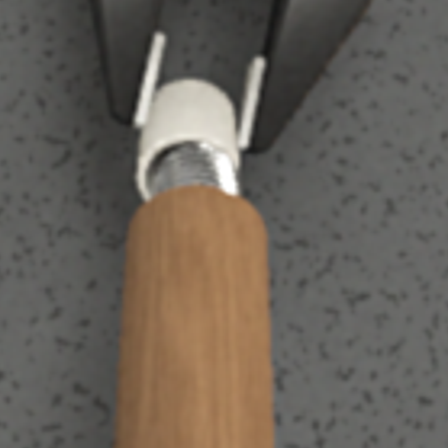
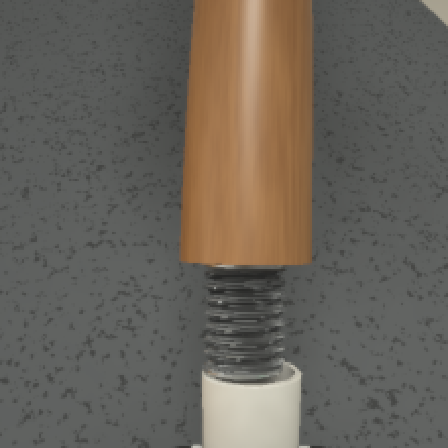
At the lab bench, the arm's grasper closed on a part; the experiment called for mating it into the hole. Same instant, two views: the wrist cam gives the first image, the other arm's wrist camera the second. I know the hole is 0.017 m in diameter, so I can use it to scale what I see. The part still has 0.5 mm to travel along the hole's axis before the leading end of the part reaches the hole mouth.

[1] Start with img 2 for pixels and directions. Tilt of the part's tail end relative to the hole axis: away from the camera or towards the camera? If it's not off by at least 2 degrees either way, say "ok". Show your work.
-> If it were straight, the part would be seen about 73° from end-on
It's seen about 76° from end-on
Its tail end leans 76 - 73 = 3° away from the camera, so its leading end points towards the camera
=> Away
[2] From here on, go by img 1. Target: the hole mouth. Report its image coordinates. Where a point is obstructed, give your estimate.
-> (188, 179)
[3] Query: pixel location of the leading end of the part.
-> (198, 177)
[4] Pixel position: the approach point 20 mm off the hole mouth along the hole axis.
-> (188, 236)
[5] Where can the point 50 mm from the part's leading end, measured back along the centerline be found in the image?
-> (195, 357)
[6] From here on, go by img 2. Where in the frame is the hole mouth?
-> (251, 370)
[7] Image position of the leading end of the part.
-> (243, 370)
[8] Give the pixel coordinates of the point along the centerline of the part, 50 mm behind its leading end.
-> (249, 108)
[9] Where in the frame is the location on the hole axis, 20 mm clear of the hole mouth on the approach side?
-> (253, 268)
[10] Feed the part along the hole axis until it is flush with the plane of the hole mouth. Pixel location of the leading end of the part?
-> (243, 372)
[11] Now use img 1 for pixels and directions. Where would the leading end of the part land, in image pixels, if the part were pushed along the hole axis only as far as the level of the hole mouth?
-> (198, 175)
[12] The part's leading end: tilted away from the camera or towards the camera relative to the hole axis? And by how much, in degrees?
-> Towards, 3 degrees
